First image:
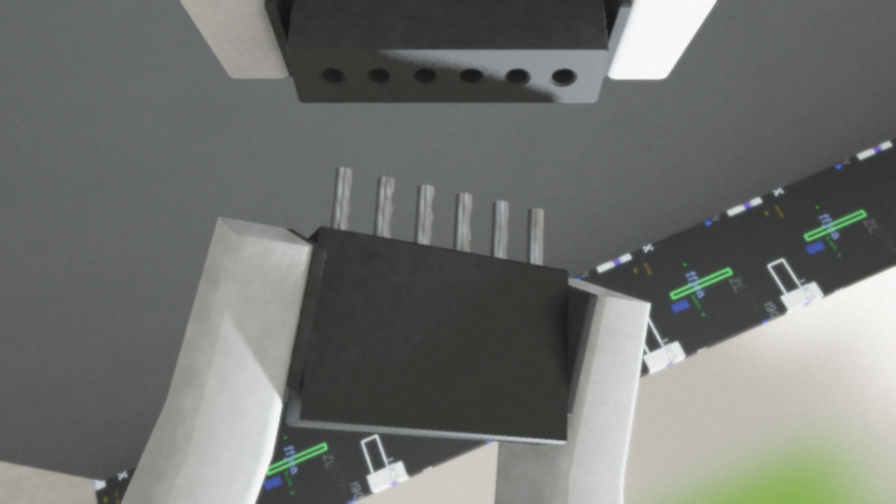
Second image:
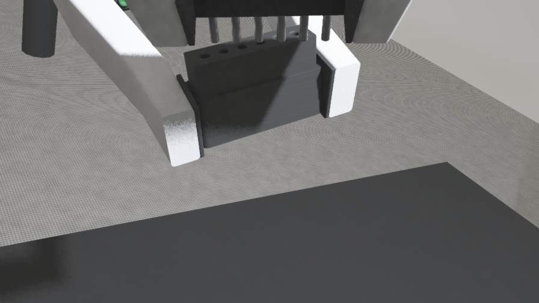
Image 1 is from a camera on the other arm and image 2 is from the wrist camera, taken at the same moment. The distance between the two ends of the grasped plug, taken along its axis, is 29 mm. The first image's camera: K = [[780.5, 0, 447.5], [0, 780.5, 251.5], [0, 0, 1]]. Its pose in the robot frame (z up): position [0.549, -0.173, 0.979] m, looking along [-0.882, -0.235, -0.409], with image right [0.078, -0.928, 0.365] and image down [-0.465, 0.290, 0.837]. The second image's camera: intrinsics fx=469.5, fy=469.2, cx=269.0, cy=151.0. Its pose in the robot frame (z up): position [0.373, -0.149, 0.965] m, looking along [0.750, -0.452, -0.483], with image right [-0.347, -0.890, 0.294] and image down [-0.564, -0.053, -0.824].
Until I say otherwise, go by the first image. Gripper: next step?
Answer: Tilt the grasped plug's back end 3 degrees to the right and 11 degrees nearer to the camera, pivoting on its leading end. Roll it 25 degrees anticlockwise, as seen from its back end. Move the grasped plug 13 mm nearer to the camera. Then guide it straight in.
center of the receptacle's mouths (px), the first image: (447, 77)
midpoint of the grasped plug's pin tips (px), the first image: (445, 191)
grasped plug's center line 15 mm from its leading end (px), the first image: (438, 312)
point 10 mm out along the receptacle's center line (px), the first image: (447, 152)
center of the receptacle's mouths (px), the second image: (251, 44)
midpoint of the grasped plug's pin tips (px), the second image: (270, 39)
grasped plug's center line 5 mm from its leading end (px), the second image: (269, 21)
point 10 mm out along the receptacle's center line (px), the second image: (248, 6)
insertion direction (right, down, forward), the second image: [0.05, 0.78, 0.62]
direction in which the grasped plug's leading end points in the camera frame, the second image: [0.01, 0.65, 0.76]
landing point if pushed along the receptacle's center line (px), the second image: (271, 65)
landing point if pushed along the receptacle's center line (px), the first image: (445, 147)
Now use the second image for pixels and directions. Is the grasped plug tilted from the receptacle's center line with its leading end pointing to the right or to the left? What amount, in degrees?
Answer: 1 degree left
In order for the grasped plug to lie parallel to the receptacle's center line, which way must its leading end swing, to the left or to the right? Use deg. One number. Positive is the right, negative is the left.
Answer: 1
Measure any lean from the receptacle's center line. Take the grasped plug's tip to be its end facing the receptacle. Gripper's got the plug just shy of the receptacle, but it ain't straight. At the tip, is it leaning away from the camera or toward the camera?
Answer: Away
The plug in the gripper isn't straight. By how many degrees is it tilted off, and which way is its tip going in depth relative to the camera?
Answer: 11°, tip away from the camera
